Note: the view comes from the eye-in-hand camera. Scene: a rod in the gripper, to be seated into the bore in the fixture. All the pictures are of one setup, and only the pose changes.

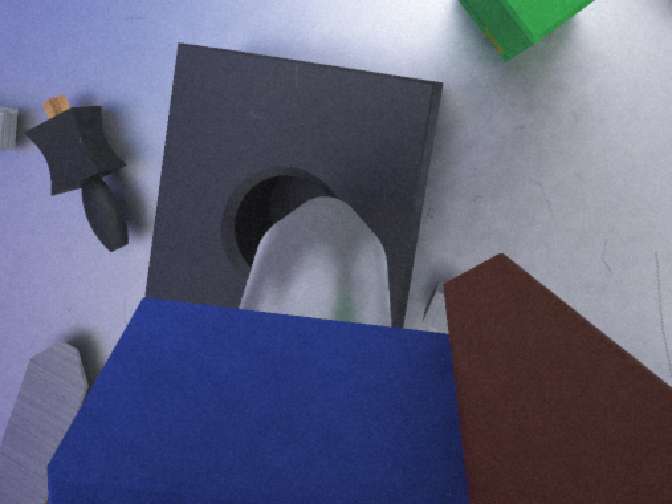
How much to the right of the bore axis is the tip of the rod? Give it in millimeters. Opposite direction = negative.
+11
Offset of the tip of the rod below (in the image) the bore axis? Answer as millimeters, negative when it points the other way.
-4
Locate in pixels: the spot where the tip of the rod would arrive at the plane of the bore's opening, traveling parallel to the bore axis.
(338, 215)

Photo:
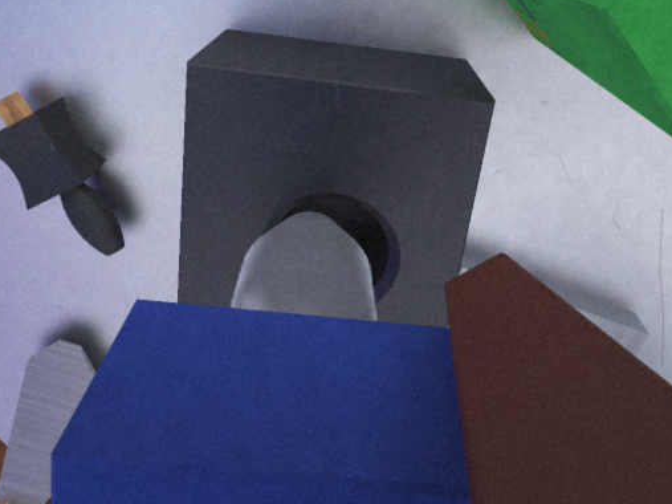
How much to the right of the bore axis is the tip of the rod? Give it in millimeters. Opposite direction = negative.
-4
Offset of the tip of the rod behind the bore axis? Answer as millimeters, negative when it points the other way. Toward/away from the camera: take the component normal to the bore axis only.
-5
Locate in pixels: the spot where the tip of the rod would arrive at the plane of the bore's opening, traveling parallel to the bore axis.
(310, 233)

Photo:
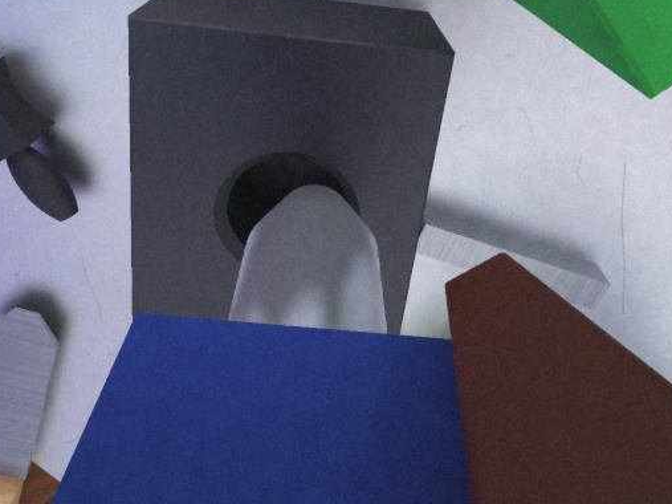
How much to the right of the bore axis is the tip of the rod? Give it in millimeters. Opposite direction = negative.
+5
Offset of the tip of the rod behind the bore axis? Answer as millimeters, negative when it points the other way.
-3
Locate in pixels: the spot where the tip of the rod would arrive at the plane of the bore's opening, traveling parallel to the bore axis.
(314, 206)

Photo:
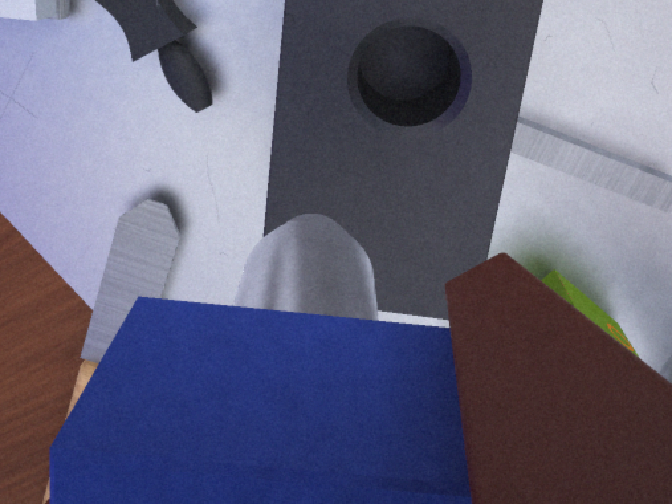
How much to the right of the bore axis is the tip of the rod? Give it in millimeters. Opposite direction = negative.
-17
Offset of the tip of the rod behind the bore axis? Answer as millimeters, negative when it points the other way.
+23
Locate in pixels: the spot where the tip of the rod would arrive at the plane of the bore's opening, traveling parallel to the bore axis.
(324, 178)

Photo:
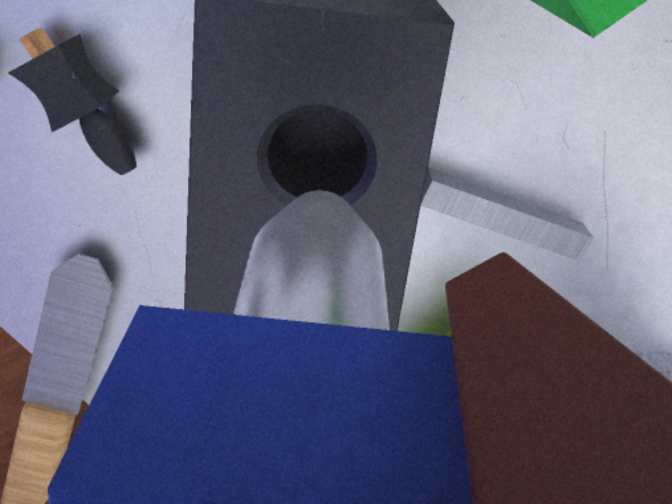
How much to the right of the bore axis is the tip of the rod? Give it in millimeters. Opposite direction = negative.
+2
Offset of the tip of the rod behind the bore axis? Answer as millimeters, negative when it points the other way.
-1
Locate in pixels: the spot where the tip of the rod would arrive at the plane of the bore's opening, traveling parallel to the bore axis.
(325, 155)

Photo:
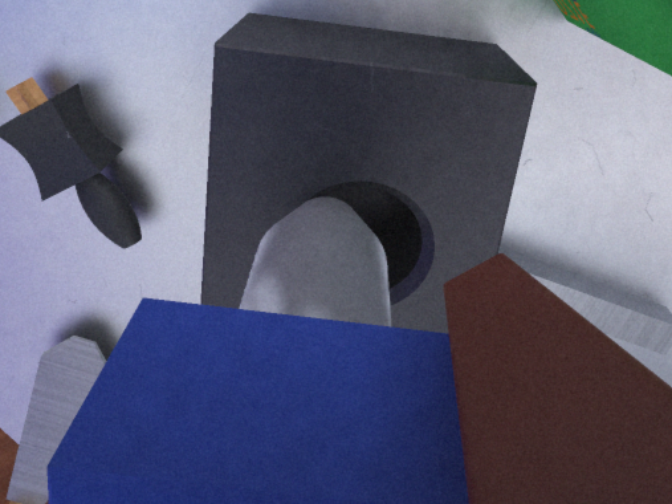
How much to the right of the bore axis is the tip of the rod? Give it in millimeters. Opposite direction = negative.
-6
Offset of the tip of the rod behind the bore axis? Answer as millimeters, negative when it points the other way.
-4
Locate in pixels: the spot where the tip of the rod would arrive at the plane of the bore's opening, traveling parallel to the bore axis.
(325, 227)

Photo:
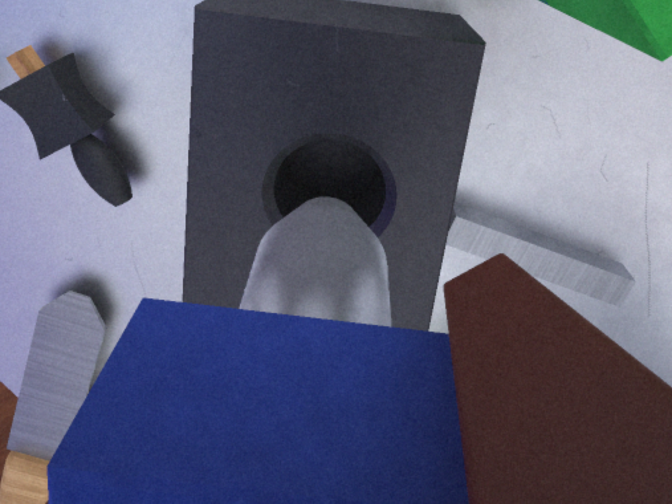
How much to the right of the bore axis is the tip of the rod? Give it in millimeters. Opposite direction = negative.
0
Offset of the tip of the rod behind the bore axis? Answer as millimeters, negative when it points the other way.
0
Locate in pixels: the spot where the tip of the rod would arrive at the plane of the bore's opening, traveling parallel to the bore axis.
(329, 196)

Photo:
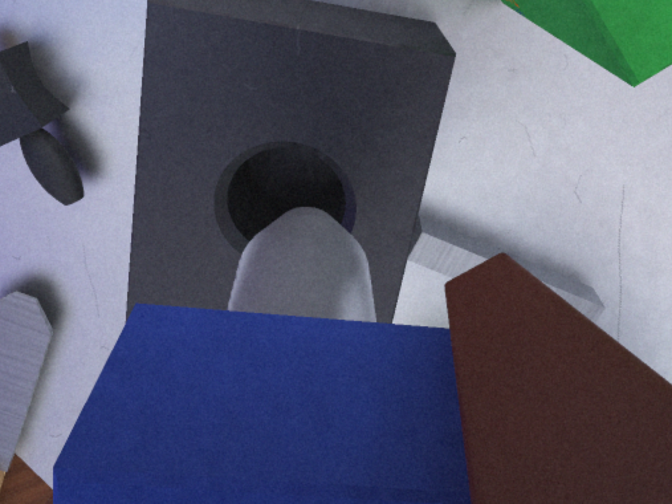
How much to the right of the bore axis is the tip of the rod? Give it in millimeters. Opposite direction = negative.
+5
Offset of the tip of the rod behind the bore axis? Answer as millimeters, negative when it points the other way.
+2
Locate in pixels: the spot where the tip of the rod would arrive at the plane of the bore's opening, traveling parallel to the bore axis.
(308, 222)
